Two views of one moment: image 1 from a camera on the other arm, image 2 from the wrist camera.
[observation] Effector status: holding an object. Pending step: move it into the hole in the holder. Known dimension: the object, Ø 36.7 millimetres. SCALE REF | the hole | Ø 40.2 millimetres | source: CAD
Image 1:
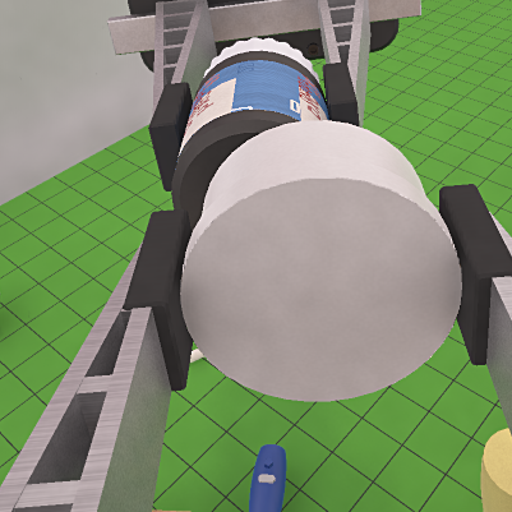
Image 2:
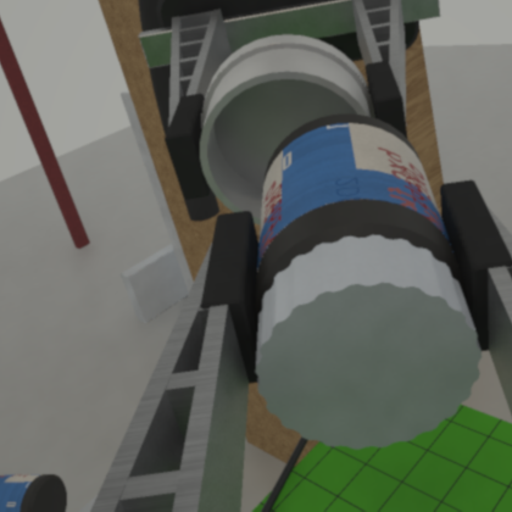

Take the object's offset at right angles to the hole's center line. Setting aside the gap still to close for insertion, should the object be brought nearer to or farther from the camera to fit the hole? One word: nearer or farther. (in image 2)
nearer

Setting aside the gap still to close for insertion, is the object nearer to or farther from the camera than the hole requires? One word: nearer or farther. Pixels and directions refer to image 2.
farther

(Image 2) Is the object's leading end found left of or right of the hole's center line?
Right

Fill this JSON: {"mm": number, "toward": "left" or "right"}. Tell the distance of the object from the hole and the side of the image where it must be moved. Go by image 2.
{"mm": 13, "toward": "left"}
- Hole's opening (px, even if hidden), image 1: (315, 222)
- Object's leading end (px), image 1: (255, 200)
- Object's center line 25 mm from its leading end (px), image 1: (258, 148)
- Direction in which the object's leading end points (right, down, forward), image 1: [0.03, 0.48, -0.88]
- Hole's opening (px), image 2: (289, 155)
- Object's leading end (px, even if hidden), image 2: (343, 183)
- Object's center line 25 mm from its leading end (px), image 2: (352, 245)
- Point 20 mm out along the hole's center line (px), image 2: (289, 196)
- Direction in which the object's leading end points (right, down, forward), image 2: [-0.07, -0.50, 0.86]
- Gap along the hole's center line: 14 mm
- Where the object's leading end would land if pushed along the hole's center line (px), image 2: (339, 155)
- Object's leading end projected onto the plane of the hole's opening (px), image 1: (253, 237)

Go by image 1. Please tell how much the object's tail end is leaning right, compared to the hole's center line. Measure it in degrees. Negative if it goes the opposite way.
0
